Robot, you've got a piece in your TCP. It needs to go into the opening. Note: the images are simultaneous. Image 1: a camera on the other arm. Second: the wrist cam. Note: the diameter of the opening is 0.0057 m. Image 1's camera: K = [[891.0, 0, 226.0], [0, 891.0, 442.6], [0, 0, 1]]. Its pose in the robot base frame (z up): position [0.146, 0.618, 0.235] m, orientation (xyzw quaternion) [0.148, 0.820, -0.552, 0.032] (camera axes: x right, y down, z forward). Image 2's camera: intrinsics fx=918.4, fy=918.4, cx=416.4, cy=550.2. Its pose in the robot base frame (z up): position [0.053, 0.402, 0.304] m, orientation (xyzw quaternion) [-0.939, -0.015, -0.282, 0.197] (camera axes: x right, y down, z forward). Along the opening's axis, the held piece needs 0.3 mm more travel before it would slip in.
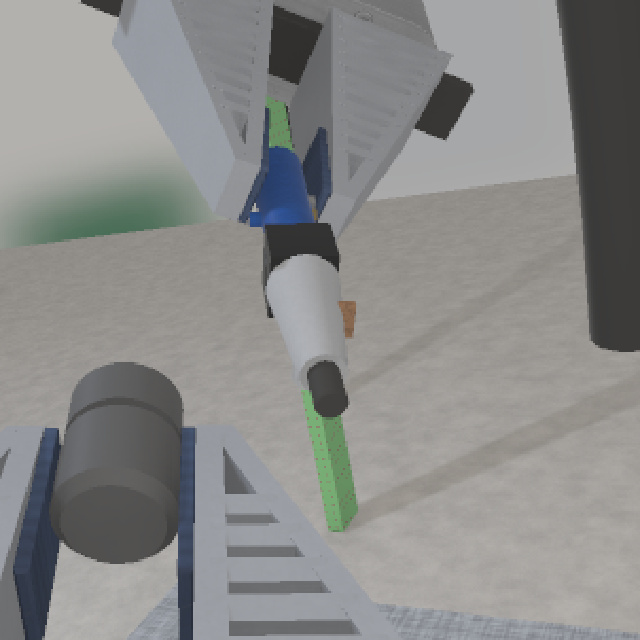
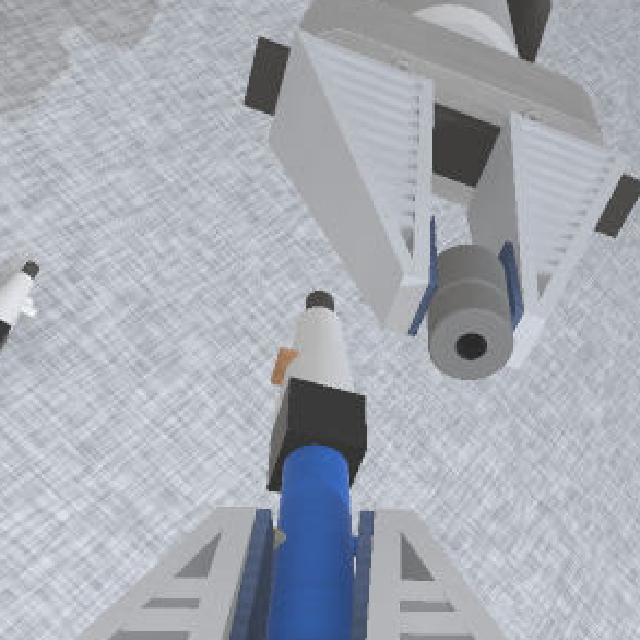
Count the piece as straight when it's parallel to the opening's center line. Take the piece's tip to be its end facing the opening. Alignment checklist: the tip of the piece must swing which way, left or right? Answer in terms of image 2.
right
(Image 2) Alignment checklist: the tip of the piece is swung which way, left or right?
left
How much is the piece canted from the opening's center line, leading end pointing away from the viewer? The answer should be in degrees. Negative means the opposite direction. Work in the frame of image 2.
1.5
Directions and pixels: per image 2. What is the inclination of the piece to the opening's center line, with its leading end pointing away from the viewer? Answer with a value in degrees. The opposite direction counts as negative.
1.5
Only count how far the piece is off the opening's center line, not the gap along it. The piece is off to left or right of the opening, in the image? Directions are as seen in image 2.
Left
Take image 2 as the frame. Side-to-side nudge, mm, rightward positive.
27.2 mm
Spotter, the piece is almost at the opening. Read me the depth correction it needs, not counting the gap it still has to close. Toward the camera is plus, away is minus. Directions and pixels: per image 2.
-9.4 mm
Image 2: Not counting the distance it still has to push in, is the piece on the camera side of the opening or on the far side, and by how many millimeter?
On the camera side, 9.4 mm.
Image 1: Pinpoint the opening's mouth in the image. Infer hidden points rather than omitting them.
[127, 408]
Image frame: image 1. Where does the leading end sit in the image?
[331, 406]
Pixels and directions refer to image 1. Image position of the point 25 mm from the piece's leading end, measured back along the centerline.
[308, 311]
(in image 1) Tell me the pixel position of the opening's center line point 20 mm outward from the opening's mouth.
[135, 334]
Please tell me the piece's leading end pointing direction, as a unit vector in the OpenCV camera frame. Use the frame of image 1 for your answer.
[0.06, 0.65, -0.76]
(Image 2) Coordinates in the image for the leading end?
[320, 301]
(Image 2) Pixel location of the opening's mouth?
[471, 346]
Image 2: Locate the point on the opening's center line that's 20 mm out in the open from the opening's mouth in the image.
[477, 416]
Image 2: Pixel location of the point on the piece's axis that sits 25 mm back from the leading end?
[318, 386]
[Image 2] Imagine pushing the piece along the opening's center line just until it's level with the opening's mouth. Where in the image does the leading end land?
[320, 300]
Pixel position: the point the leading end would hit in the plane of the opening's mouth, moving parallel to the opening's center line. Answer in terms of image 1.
[331, 407]
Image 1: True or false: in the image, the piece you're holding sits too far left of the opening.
False
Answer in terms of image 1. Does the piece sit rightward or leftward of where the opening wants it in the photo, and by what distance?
Rightward, 28.7 mm
